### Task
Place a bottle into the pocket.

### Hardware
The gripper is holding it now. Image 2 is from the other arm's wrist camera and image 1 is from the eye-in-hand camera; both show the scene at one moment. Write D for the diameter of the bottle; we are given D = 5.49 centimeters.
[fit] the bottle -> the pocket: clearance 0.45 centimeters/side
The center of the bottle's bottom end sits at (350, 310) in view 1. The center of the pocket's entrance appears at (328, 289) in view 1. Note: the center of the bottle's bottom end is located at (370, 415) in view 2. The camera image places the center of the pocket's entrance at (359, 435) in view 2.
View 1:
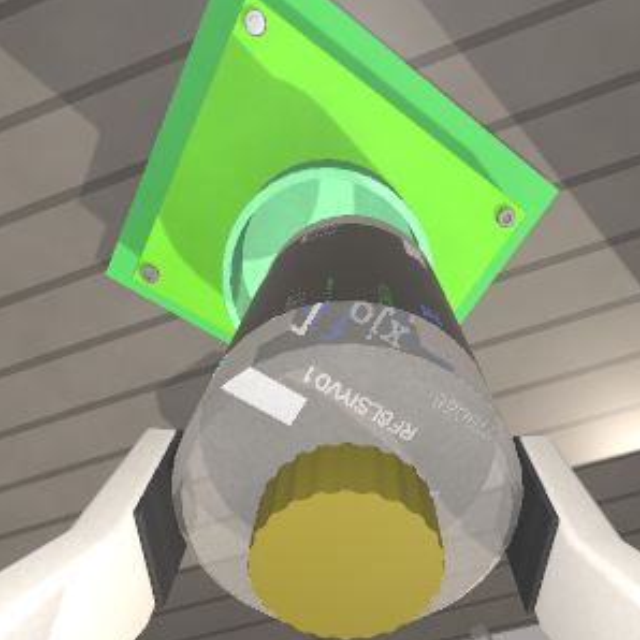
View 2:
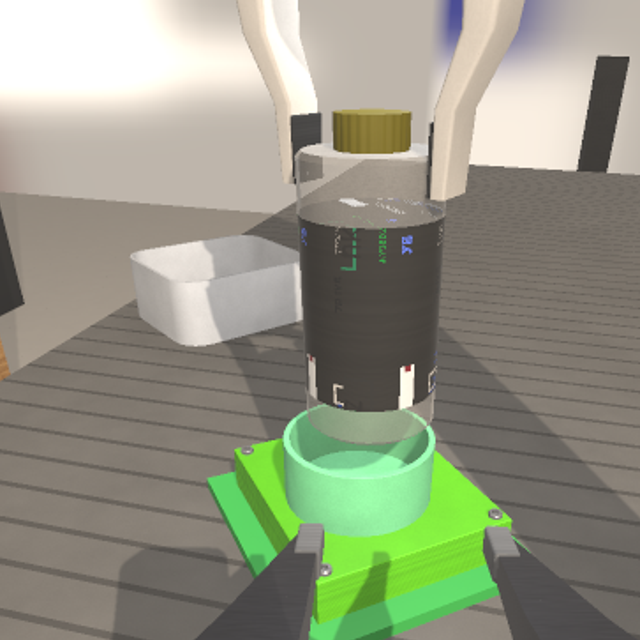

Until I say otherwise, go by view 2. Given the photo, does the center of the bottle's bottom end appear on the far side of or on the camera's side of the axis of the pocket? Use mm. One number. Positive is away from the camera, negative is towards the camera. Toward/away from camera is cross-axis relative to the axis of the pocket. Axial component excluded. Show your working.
View 2: leading end at (370, 415), pocket at (359, 435)
View 1: leading end at (350, 310), pocket at (328, 289)
Let g be the gap along the axis, d the offset away from view 2's camera, and s the offset to the right in view 2
s ≈ 4.7 mm
In view 2 it looks 8.8 mm out along the axis: 0.86 g + 0.51 d = 8.8
In view 1 it looks 5.9 mm out along the axis: 0.25 g - 0.8 d - 0.54 s = 5.9
Solving: g = 13.9 mm, d = -6.2 mm
=> -6.2

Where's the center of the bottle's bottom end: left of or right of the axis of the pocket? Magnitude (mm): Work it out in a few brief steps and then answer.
Leading end at (370, 415), pocket at (359, 435)
Gap along the axis ≈ 13.9 mm
Pushed straight in, it lands at (369, 442)
Its miss has a component of 10.3 px right
Scale that way ≈ 2.21 px/mm
Offset = 10.3 / 2.21 = 4.7 mm
=> Right, 4.7 mm

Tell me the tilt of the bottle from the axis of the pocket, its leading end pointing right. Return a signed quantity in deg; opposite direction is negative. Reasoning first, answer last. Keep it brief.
Leading end at (370, 415)
50 mm back along its center line: (370, 304)
If it were straight, that would be at (373, 305)
The difference has a component of 2.9 px left
At about 2.5 px/mm, that's 2.9 / 2.5 = 1.2 mm
Its rear end leans asin(1.2 / 50) = 1° that way, so its leading end points right
=> 1
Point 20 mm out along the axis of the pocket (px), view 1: (327, 307)
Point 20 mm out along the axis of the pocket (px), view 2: (360, 395)
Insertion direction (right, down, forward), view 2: [-0.02, 0.86, 0.51]
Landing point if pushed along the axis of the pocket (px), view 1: (350, 298)

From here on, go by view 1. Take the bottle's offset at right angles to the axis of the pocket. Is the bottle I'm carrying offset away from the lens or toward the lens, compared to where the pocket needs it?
It's offset away from the lens.

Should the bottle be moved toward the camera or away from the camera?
toward the camera
